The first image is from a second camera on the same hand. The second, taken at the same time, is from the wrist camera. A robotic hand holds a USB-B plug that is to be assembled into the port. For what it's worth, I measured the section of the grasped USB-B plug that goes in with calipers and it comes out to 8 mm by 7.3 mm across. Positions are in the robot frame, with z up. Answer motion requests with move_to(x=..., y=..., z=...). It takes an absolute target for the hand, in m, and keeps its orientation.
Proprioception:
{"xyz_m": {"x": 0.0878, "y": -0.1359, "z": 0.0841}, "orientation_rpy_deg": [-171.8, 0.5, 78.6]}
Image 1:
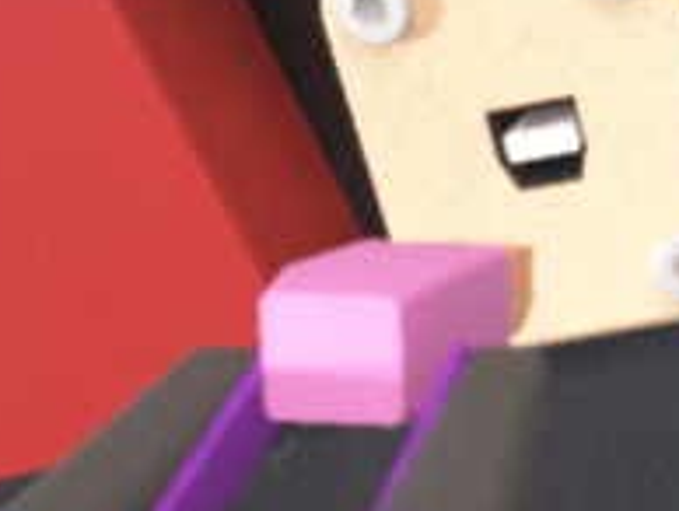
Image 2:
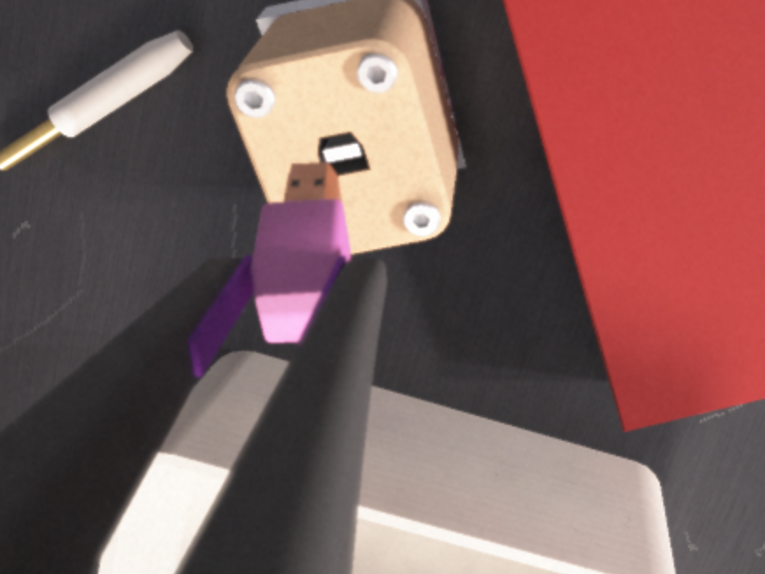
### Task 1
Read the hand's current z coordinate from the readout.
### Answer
0.0841
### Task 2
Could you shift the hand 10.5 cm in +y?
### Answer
move_to(x=0.0878, y=-0.0309, z=0.0841)
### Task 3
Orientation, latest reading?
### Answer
[-171.8, 0.5, 78.6]
